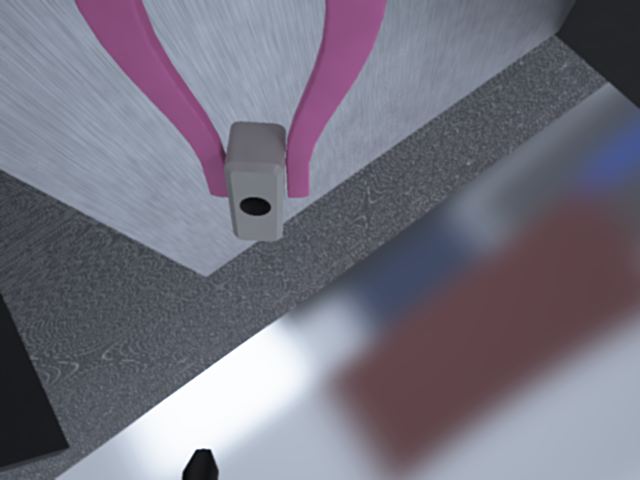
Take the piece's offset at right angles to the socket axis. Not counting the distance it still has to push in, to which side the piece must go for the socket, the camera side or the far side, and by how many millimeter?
To the camera side, 25 mm.

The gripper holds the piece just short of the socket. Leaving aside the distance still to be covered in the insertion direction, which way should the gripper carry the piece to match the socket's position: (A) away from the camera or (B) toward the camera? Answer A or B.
B

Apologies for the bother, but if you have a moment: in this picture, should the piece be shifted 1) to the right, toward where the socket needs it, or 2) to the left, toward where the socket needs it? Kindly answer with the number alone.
1

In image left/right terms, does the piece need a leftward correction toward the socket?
No
